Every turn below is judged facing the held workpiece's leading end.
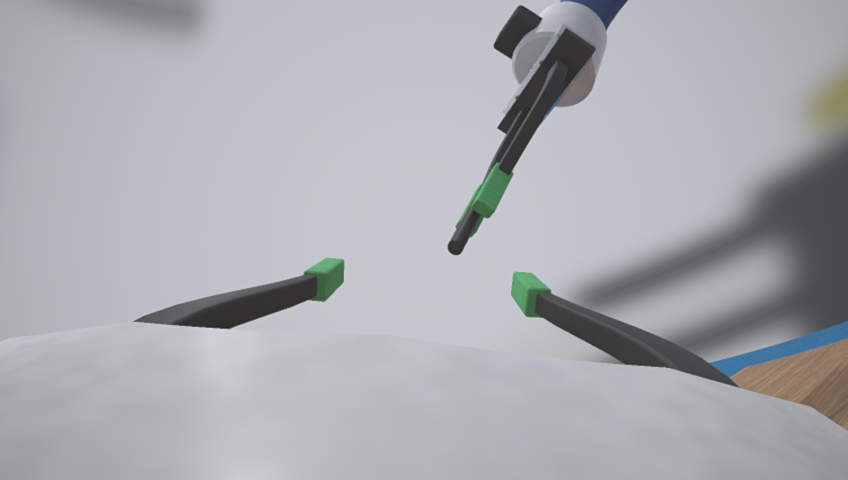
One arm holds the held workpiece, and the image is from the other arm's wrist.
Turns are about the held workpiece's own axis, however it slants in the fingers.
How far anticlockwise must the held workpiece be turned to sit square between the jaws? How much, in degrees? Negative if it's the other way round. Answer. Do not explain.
-10
